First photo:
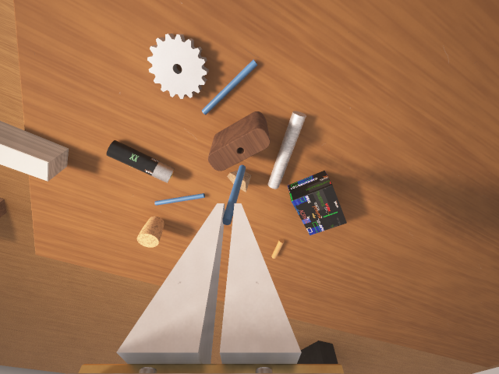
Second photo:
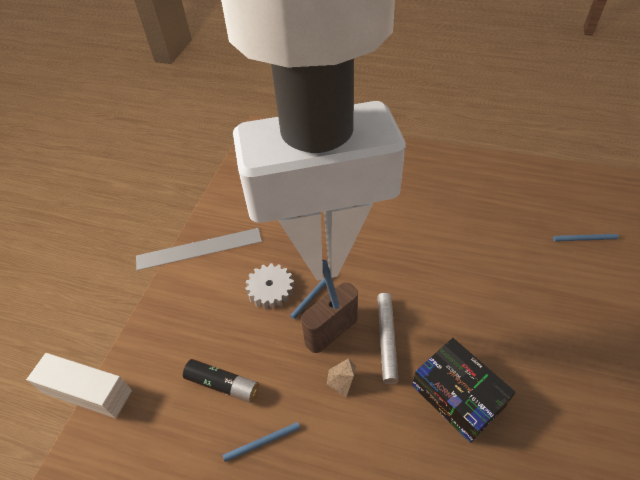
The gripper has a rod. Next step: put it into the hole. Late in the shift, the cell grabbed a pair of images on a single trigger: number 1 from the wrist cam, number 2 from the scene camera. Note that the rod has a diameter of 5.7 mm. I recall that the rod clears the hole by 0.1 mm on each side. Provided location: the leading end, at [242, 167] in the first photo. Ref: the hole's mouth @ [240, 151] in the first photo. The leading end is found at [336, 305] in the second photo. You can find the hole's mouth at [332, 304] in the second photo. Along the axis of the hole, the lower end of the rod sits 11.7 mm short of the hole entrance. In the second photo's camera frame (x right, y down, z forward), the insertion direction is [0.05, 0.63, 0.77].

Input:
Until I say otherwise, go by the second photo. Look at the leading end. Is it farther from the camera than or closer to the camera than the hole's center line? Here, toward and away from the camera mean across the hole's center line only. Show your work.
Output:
The second photo: leading end at [336, 305], hole at [332, 304]
The first photo: leading end at [242, 167], hole at [240, 151]
Let g be the gap along the axis, d the offset away from the second photo's camera, and s the offset to the right in the second photo
s ≈ 3.4 mm
In the second photo it looks -1.7 mm out along the axis: 0.53 g + 0.85 d - 0.01 s = -1.7
In the first photo it looks 13.8 mm out along the axis: 0.46 g - 0.88 d + 0.1 s = 13.8
Solving: g = 11.6 mm, d = -9.2 mm
Final answer: Closer

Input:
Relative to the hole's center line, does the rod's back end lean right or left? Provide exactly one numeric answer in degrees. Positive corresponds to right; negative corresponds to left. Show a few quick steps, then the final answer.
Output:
Leading end at [336, 305]
50 mm back along its center line: [326, 273]
If it were straight, that would be at [335, 271]
The difference has a component of 8.5 px left
At about 1.31 px/mm, that's 8.5 / 1.31 = 6.5 mm
Its back end leans asin(6.5 / 50) = 7° that way, so its leading end points right
Final answer: -7
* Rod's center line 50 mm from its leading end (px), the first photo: [230, 206]
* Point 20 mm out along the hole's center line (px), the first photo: [240, 162]
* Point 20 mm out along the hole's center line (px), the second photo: [331, 291]
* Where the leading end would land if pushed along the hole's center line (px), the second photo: [336, 313]
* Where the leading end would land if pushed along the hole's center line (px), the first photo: [242, 160]
